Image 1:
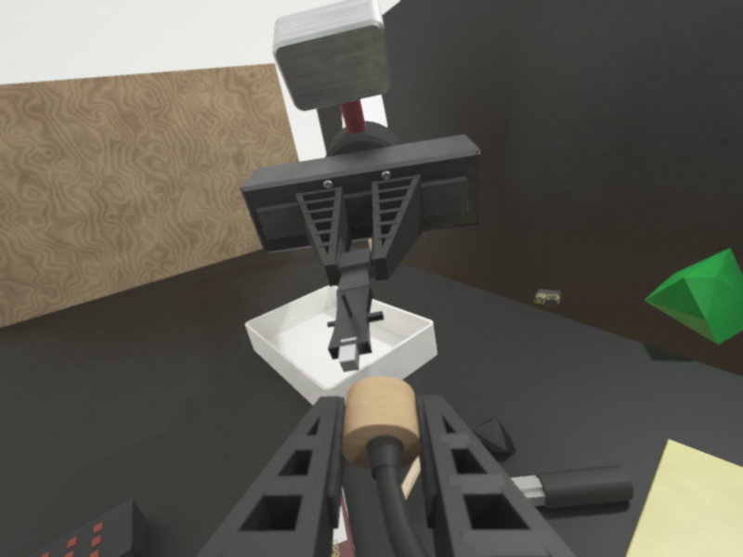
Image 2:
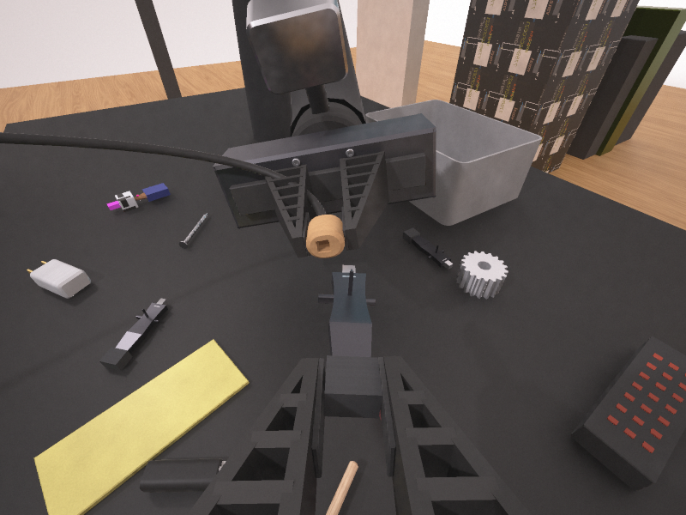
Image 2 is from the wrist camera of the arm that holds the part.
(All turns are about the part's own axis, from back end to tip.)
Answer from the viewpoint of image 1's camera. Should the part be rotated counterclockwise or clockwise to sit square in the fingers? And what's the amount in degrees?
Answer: Clockwise, 5°
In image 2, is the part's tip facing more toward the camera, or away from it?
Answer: Away
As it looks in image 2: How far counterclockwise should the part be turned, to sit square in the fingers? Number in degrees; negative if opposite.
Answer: 5
